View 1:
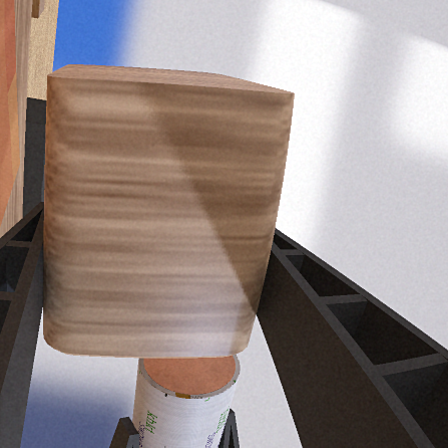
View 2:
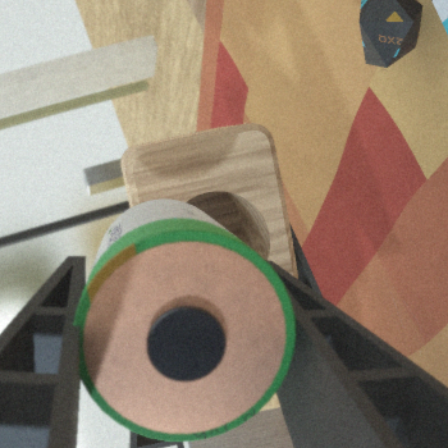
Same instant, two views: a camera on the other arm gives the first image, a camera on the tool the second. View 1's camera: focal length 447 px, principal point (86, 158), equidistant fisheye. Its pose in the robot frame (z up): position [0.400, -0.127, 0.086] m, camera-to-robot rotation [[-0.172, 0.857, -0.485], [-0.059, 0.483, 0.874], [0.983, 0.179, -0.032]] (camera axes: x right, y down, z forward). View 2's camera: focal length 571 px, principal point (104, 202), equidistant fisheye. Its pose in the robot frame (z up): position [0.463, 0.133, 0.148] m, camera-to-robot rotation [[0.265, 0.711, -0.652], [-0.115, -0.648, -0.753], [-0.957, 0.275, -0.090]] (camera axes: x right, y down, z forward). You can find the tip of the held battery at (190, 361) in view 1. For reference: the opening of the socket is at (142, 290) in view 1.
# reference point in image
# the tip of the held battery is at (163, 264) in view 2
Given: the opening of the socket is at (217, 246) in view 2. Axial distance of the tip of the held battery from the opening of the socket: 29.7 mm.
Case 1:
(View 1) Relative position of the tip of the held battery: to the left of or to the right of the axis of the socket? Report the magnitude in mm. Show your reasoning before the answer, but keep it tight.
Tip at (190, 361), socket at (142, 290)
Gap along the axis ≈ 29.7 mm
Pushed straight in, it lands at (205, 282)
Its miss has a component of 60.9 px right
Scale that way ≈ 3.55 px/mm
Offset = 60.9 / 3.55 = 17.2 mm
Final answer: right, 17.2 mm
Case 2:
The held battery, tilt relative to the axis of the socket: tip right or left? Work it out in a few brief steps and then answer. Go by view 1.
Tip at (190, 361)
30 mm back along its center line: (178, 421)
If it were straight, that would be at (175, 423)
The difference has a component of 2.4 px right
At about 2.78 px/mm, that's 2.4 / 2.78 = 0.9 mm
Its tail end leans asin(0.9 / 30) = 2° that way, so its tip points left
Final answer: left
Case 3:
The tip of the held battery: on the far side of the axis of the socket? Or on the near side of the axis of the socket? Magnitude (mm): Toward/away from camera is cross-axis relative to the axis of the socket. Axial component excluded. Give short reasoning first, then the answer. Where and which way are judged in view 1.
View 1: tip at (190, 361), socket at (142, 290)
View 2: tip at (163, 264), socket at (217, 246)
Let g be the gap along the axis, d the offset away from view 1's camera, and s the offset to the right in view 1
s ≈ 17.2 mm
In view 1 it looks 21.7 mm out along the axis: 0.86 g - 0.5 d + 0.04 s = 21.7
In view 2 it looks -6.6 mm out along the axis: 0.26 g - 0.9 d - 0.36 s = -6.6
Solving: g = 29.7 mm, d = 9.0 mm
Final answer: far side, 9.0 mm
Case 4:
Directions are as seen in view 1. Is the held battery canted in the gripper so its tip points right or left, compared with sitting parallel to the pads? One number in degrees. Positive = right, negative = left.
-3
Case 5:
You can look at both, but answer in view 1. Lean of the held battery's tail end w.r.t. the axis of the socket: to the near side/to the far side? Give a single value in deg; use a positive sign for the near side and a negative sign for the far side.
-2
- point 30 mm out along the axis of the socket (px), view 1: (132, 372)
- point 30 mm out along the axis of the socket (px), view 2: (239, 267)
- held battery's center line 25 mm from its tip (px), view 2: (170, 287)
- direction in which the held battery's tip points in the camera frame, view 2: [0.05, -0.08, 1.00]
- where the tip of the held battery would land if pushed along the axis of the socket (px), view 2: (153, 244)
